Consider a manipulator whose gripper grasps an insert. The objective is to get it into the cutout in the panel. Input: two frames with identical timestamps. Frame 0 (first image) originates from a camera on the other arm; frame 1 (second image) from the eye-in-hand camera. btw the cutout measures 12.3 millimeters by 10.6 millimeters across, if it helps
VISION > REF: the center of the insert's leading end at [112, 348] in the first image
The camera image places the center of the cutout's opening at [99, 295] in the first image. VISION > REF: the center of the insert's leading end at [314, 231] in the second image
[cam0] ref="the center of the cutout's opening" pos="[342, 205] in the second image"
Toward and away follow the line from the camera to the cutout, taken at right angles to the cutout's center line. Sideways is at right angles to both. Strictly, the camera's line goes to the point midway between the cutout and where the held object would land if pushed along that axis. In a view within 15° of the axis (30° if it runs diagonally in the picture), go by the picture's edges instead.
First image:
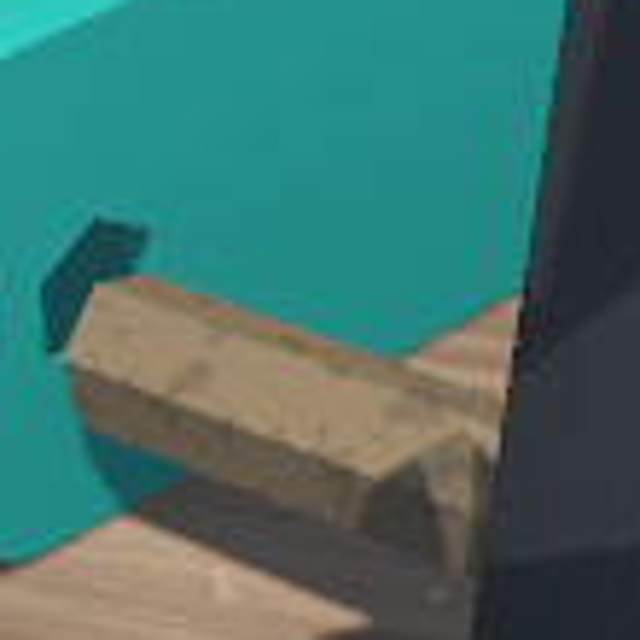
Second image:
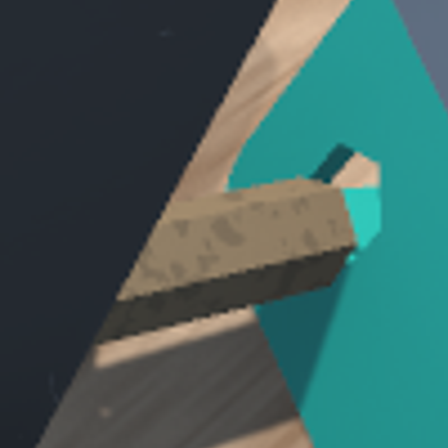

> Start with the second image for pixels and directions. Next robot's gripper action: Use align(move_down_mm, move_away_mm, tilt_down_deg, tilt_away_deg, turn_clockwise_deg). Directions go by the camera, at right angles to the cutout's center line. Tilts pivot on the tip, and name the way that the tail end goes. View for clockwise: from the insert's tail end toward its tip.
align(-2.4, -3.2, -6, 6, 11)
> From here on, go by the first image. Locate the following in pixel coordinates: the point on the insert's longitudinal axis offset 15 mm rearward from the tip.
[278, 410]
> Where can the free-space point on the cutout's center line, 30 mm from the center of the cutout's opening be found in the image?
[399, 461]
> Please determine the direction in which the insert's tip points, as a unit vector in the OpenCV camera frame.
[-0.75, -0.12, 0.65]
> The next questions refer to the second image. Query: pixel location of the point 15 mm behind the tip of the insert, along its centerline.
[205, 257]
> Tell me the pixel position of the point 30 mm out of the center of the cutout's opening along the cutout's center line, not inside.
[87, 222]
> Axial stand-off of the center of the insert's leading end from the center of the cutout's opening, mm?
0.9 mm
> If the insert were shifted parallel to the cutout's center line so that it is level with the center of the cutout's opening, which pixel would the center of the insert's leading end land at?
[321, 231]
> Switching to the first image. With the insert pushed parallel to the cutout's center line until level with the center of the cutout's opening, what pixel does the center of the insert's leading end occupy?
[104, 343]
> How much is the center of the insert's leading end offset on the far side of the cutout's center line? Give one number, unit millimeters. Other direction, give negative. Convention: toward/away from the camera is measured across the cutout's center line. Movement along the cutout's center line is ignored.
2.9
